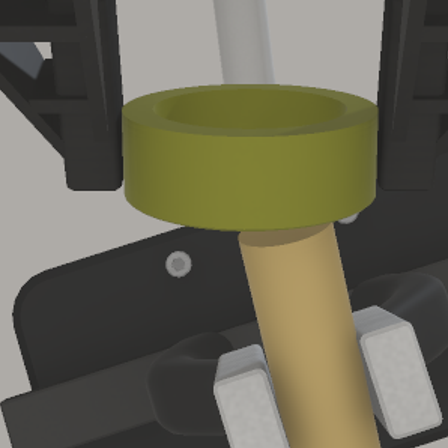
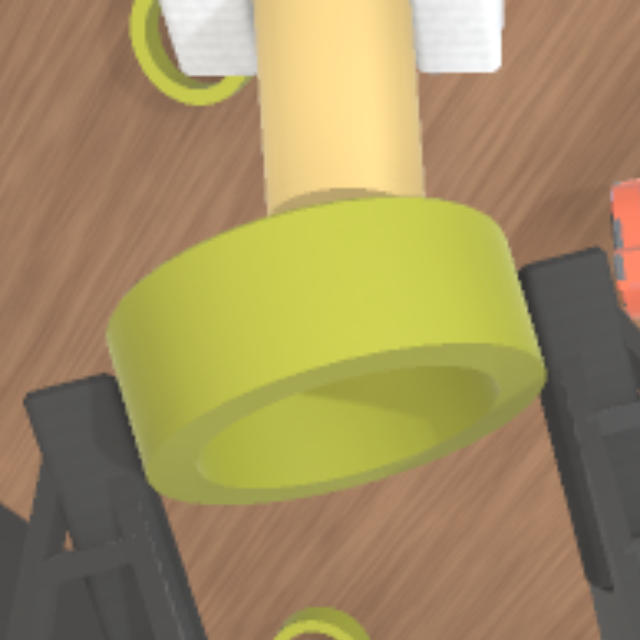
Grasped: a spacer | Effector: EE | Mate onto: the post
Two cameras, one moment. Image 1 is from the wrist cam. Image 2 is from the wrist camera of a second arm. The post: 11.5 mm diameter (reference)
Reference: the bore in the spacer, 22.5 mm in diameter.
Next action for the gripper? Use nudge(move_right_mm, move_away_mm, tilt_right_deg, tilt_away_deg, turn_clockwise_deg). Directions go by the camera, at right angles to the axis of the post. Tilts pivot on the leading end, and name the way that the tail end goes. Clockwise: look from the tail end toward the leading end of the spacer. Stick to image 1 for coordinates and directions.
nudge(3.0, -0.2, -13, 1, 0)

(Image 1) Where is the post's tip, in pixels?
(284, 227)

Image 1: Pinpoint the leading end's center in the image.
(250, 191)

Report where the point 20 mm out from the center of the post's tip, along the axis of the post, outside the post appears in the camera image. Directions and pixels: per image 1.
(248, 66)

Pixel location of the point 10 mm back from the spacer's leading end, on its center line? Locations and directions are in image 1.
(250, 108)

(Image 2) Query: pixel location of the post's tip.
(347, 223)

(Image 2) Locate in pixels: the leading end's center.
(310, 297)

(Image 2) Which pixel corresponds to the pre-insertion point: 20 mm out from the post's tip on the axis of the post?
(366, 495)

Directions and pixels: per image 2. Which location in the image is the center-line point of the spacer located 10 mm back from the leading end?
(349, 428)

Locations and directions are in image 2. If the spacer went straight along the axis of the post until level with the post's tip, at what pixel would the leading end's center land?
(305, 224)

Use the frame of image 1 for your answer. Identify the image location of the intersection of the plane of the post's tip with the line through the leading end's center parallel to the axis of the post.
(259, 233)

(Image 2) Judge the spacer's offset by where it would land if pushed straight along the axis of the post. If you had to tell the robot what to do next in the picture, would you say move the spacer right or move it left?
I'd say move it right.

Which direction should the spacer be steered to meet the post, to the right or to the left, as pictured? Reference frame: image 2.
It should be steered to the right.
